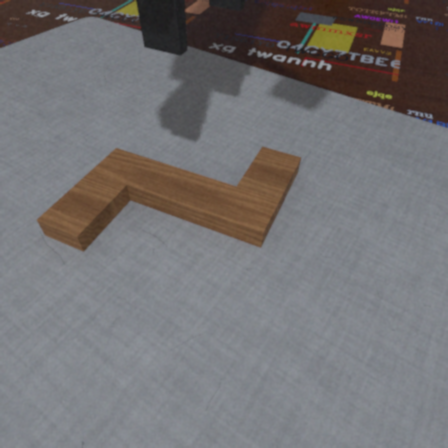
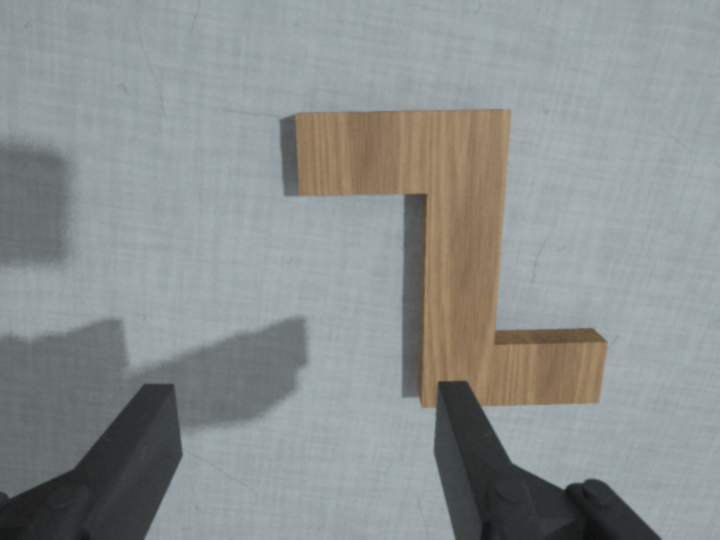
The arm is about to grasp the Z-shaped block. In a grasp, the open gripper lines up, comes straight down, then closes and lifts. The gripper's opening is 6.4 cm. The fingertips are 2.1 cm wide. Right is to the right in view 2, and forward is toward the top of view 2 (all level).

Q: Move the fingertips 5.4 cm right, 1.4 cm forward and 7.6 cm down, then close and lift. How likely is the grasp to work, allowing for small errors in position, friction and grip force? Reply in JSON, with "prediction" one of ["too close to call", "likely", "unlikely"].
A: {"prediction": "likely"}

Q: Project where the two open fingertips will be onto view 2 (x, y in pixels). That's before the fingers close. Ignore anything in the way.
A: (378, 270) and (544, 269)

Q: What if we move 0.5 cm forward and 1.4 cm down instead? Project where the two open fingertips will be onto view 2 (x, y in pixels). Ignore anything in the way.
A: (192, 376) and (427, 374)

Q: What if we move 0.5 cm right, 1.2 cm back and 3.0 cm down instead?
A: (229, 394) and (433, 392)
